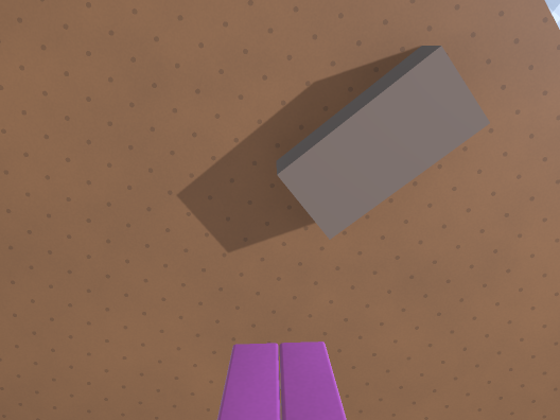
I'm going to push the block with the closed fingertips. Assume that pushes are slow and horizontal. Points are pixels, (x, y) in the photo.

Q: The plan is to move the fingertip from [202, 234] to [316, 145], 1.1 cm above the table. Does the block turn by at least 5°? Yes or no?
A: Yes
